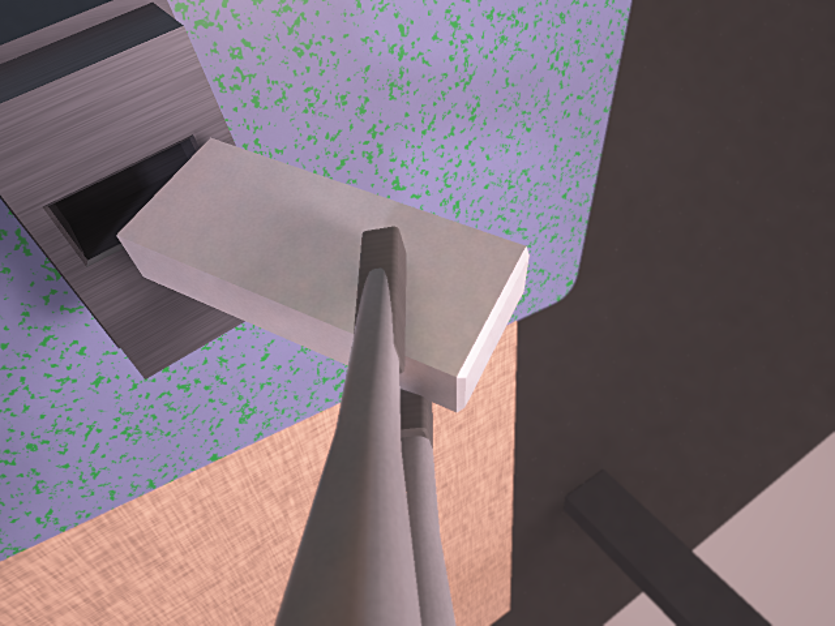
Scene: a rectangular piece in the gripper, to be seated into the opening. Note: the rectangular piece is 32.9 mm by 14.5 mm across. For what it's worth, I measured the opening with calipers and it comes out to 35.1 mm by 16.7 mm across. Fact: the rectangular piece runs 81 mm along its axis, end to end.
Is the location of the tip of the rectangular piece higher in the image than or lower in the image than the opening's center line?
Higher
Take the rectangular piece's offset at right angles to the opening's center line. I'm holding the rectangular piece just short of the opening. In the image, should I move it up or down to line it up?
down
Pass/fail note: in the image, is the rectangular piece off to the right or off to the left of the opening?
Off to the right
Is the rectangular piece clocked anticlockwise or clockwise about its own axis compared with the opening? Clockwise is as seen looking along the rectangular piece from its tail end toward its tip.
Anticlockwise
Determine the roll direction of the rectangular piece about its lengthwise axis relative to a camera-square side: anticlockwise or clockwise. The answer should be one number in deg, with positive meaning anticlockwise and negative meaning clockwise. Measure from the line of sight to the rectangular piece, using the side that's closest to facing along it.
-31.3
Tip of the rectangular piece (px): (173, 204)
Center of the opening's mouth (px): (139, 201)
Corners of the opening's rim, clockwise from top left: (48, 208), (191, 139), (218, 195), (88, 262)
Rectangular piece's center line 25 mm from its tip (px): (262, 239)
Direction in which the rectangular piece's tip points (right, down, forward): [-0.89, -0.35, 0.29]
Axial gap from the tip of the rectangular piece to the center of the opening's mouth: 11 mm
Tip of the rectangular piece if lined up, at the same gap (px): (152, 220)
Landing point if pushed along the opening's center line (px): (159, 186)
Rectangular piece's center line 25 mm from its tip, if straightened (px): (211, 256)
